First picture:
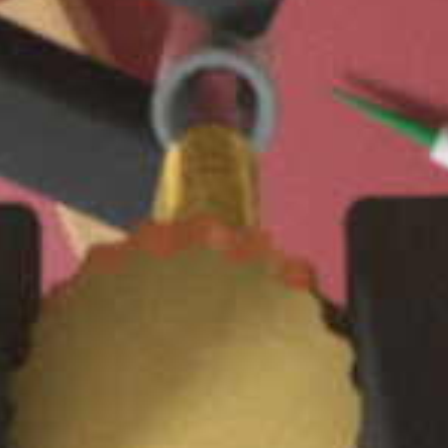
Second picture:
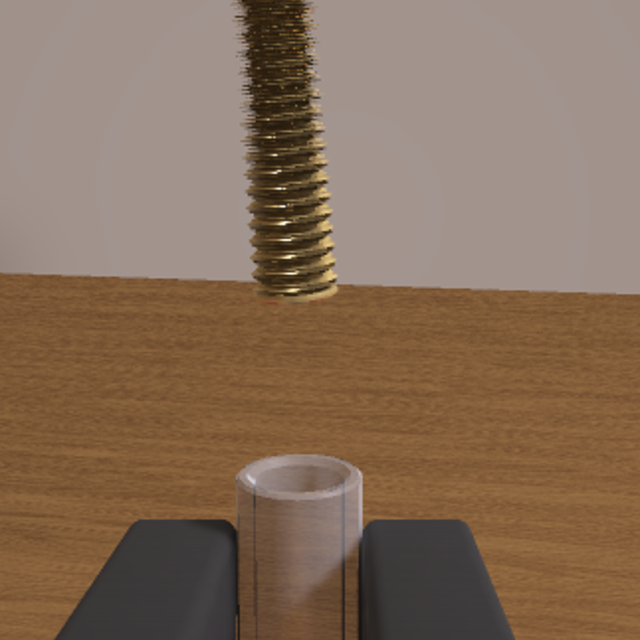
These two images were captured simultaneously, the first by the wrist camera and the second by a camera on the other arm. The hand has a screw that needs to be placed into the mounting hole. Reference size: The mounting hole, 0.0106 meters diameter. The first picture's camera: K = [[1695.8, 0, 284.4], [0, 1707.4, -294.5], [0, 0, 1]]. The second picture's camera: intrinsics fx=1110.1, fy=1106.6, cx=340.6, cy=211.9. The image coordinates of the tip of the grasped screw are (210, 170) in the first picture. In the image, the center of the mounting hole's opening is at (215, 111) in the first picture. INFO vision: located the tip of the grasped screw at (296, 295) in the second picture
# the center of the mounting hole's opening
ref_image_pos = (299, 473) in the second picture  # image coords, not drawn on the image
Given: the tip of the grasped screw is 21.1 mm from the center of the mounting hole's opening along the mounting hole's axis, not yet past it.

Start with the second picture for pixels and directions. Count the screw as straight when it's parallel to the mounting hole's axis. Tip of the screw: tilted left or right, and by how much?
Right by 3.9°

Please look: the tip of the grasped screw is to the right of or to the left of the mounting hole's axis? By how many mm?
left, 0.3 mm

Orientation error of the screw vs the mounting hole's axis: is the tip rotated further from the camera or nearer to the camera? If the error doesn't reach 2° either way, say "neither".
neither
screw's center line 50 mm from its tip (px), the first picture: (193, 348)
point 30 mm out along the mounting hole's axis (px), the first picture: (207, 203)
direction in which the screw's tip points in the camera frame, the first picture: [-0.02, 0.01, 1.00]
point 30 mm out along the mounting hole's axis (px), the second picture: (297, 219)
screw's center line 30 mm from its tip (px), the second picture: (276, 31)
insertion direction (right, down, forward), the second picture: [0.00, 0.99, 0.11]
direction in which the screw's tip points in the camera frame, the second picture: [0.07, 0.99, 0.14]
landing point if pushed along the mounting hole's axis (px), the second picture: (296, 473)
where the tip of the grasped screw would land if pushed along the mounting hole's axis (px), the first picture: (216, 109)
